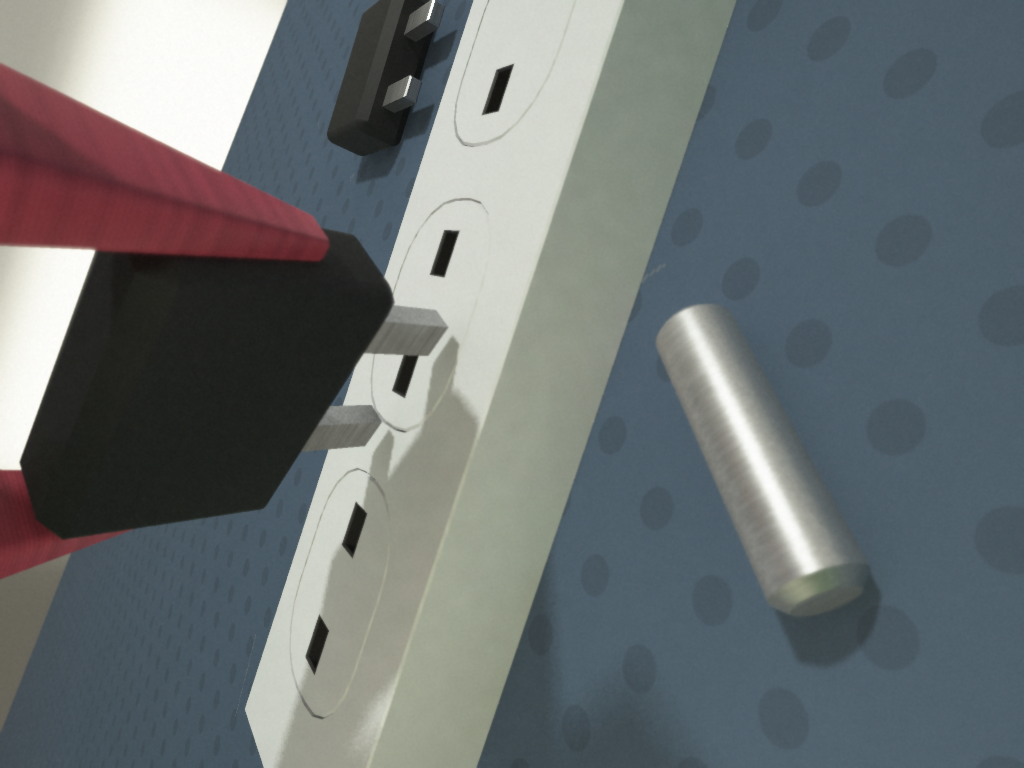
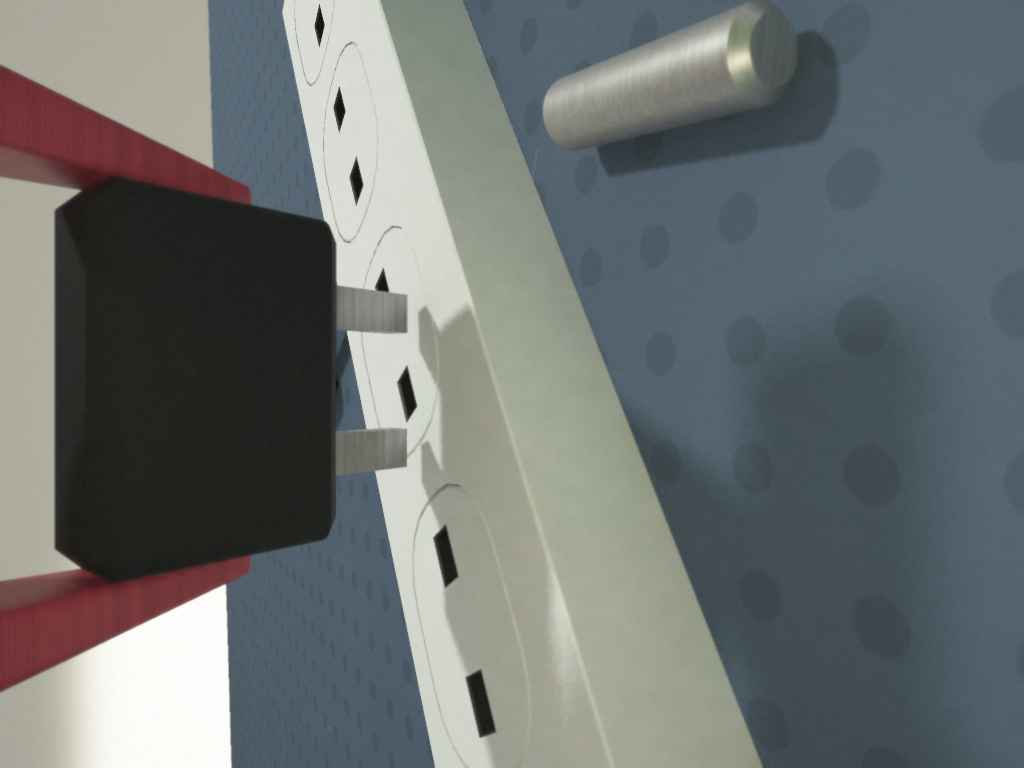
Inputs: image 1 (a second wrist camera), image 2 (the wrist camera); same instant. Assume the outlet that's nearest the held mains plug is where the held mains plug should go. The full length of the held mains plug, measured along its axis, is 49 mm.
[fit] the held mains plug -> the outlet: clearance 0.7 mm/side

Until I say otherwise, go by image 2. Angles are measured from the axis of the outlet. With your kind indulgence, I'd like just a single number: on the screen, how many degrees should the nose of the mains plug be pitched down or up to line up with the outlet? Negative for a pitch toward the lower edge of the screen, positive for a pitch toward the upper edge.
+1.7°
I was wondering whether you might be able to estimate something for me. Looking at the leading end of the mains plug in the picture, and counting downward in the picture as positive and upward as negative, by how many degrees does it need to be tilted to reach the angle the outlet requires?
-1.7°
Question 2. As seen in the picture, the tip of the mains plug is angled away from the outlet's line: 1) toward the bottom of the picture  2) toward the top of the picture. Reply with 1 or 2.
1
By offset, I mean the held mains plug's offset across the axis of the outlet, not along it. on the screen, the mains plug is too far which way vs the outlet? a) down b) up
a
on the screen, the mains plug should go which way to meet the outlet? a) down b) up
b
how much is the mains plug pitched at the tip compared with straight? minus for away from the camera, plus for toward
-20.9°
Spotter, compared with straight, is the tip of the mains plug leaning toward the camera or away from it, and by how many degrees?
Away from the camera, 20.9°
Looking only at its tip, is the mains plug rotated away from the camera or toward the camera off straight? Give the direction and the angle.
Away from the camera, 20.9°
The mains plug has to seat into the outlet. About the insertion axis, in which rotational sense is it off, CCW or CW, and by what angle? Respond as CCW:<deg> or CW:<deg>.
CW:31.6
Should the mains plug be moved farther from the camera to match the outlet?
Yes
